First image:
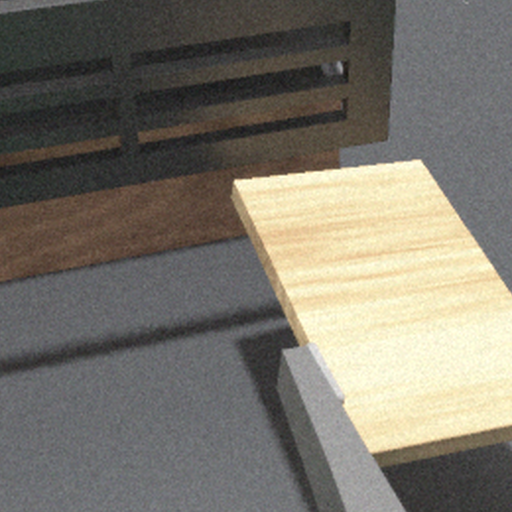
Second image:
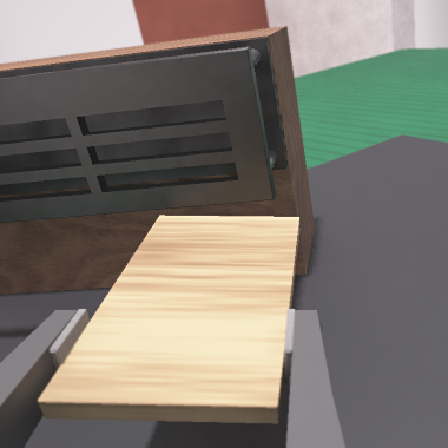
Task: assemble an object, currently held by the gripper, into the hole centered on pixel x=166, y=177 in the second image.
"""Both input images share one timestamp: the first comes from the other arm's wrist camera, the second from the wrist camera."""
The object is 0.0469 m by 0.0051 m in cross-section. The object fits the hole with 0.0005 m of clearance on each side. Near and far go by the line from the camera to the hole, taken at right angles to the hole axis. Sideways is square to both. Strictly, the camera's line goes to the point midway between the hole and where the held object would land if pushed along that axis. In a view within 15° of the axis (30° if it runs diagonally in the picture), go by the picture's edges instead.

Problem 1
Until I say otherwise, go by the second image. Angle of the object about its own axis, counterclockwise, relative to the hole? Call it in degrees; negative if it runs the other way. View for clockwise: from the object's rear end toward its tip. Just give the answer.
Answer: -7
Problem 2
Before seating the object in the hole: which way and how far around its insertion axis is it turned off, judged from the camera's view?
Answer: clockwise 7°
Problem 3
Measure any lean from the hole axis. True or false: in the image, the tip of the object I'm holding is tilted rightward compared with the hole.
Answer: False
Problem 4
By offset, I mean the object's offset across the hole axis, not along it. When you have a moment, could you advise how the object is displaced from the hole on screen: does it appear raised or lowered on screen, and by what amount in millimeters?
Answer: Lowered, 14.4 mm
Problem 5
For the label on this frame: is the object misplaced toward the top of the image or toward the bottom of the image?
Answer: Bottom
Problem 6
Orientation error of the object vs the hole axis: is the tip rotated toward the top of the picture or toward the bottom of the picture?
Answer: Up
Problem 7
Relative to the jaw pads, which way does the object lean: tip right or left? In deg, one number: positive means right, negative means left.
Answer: 2
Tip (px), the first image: (328, 178)
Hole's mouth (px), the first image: (245, 126)
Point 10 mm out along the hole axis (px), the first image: (257, 151)
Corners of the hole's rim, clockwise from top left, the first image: (137, 132), (348, 97), (347, 120), (140, 155)
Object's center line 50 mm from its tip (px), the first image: (414, 329)
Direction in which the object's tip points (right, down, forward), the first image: [-0.33, -0.61, 0.72]
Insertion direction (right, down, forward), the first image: [-0.28, -0.58, 0.77]
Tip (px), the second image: (230, 222)
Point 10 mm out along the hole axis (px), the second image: (155, 188)
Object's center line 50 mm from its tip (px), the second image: (194, 318)
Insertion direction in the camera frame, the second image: [0.08, -0.46, 0.89]
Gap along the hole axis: 2.4 mm
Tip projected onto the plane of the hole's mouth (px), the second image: (231, 219)
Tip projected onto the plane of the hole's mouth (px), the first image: (324, 172)
